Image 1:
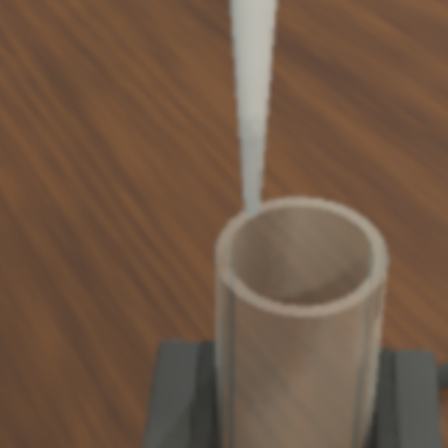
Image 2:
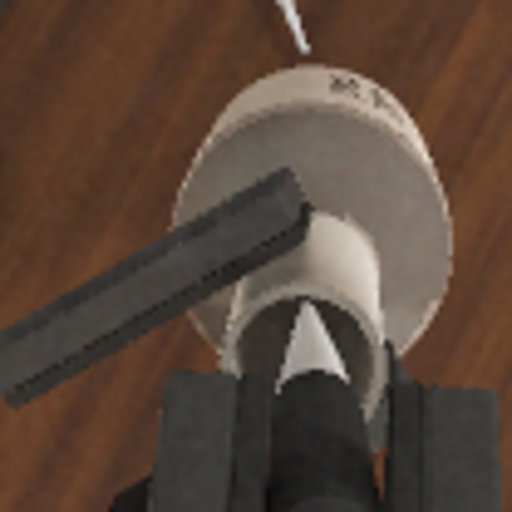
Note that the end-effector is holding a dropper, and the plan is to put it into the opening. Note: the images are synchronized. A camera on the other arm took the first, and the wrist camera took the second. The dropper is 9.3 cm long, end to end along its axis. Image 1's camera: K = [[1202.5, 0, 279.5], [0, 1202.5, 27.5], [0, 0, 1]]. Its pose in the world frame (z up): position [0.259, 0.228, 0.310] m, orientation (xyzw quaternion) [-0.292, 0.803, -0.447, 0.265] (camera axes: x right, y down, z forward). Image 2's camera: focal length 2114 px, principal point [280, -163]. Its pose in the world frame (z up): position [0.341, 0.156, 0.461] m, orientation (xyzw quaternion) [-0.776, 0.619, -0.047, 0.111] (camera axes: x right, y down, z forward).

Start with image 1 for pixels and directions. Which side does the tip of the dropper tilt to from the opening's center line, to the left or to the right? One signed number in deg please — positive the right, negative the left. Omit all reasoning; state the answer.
1

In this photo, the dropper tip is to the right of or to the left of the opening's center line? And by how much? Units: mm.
5.1 mm left

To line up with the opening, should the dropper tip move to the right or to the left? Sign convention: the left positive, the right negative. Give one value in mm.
-5.1

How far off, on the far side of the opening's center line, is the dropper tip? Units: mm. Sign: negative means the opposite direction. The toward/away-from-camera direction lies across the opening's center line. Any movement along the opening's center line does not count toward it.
3.7

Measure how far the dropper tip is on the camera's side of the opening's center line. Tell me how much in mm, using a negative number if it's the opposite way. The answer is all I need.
-3.7
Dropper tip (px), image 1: [252, 212]
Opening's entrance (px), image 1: [301, 253]
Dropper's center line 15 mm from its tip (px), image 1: [252, 89]
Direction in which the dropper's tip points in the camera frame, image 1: [-0.02, 0.87, 0.50]
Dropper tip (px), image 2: [307, 309]
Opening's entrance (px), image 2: [303, 367]
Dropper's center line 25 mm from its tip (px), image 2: [311, 354]
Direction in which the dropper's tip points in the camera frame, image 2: [0.00, 0.06, 1.00]
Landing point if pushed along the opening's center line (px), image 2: [307, 306]
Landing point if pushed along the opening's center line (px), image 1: [251, 226]
